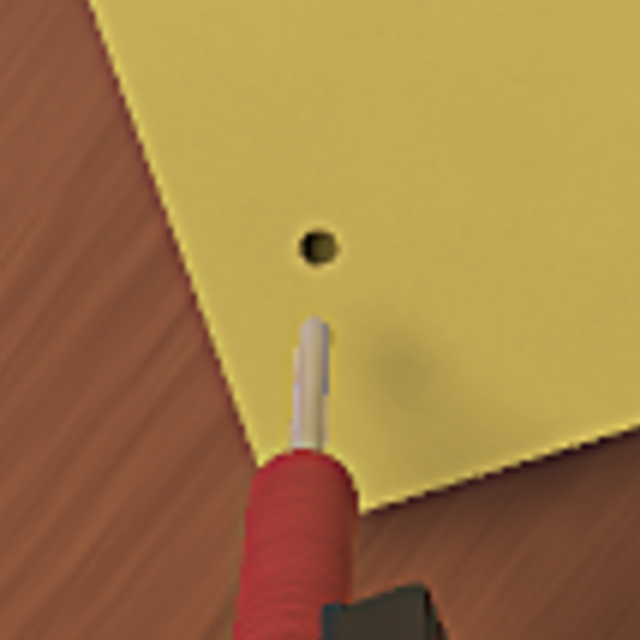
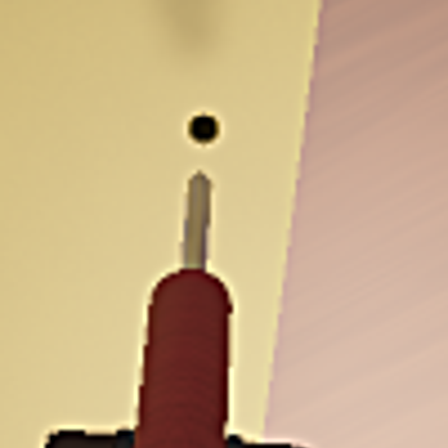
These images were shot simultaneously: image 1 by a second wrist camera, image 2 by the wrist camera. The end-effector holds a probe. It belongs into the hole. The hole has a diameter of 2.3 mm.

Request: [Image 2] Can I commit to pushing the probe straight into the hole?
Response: Yes. It's lined up and straight, so push it straight in.
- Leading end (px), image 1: [315, 316]
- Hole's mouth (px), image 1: [319, 249]
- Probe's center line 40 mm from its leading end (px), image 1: [296, 591]
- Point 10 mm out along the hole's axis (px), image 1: [315, 305]
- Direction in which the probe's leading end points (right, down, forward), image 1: [-0.03, -0.24, 0.97]
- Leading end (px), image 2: [200, 172]
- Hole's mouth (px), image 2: [203, 129]
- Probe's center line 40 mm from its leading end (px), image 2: [185, 373]
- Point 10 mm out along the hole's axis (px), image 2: [200, 168]
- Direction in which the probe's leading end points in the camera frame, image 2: [-0.03, -0.24, 0.97]
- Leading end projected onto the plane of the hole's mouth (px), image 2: [204, 127]
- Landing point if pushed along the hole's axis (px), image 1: [319, 252]
